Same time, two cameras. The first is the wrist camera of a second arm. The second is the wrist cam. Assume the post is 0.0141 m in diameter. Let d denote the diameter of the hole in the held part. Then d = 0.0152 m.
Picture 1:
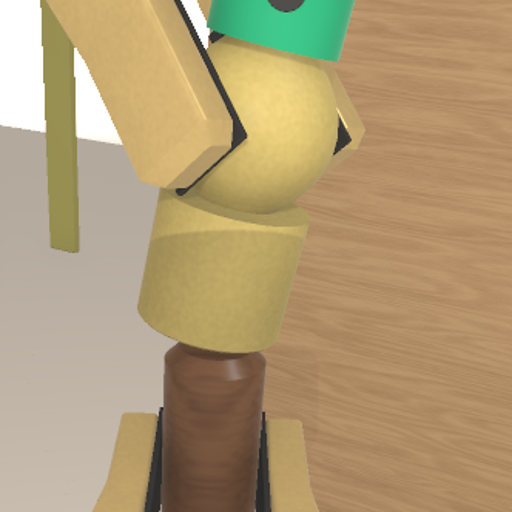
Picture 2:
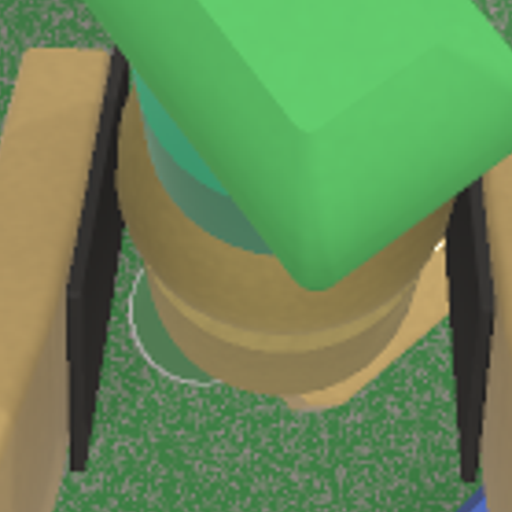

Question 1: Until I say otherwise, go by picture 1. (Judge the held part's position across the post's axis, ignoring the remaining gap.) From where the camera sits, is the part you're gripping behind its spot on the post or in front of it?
Behind

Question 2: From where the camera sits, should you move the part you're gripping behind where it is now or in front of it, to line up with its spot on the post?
In front

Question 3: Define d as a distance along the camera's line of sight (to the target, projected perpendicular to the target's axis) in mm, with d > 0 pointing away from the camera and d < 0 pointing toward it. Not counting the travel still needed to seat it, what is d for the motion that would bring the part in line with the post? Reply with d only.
-2

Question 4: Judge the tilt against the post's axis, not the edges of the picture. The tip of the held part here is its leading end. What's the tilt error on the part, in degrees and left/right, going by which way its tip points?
9.9° left

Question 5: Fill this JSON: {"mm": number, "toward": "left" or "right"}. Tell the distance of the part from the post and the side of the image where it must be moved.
{"mm": 1, "toward": "right"}

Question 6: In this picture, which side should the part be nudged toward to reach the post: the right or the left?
It should be nudged toward the right.

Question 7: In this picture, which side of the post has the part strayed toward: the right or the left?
It has strayed toward the left.
